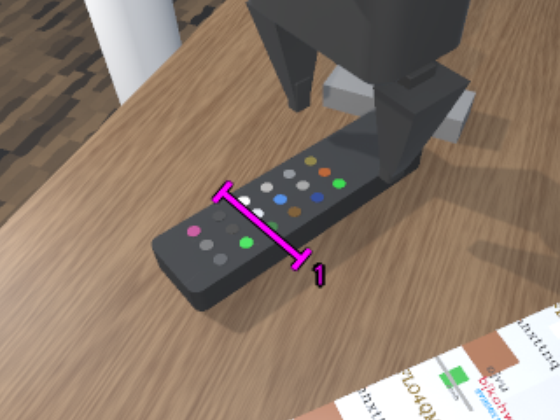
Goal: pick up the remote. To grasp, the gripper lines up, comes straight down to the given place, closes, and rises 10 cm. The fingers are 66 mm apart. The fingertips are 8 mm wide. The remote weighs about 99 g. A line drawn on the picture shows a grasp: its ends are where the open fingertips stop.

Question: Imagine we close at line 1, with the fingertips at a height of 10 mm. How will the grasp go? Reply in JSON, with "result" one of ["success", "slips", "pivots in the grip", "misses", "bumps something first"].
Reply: {"result": "success"}
